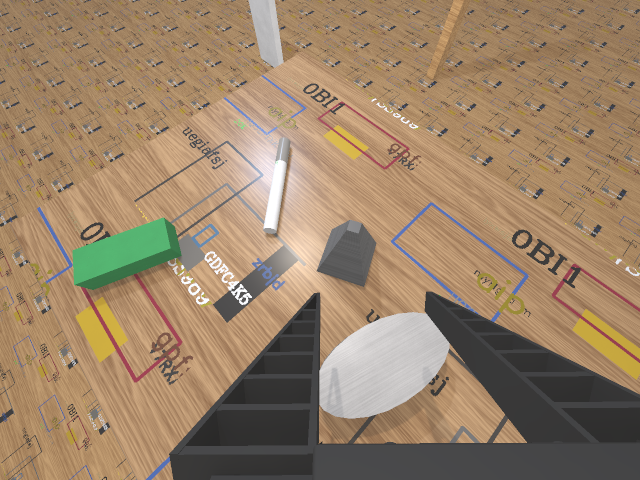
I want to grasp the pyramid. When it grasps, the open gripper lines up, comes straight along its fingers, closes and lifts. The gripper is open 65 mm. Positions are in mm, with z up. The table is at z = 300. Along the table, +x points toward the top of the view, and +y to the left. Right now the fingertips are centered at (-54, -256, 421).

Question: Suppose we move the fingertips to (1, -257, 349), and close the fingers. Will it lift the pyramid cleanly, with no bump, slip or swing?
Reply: No
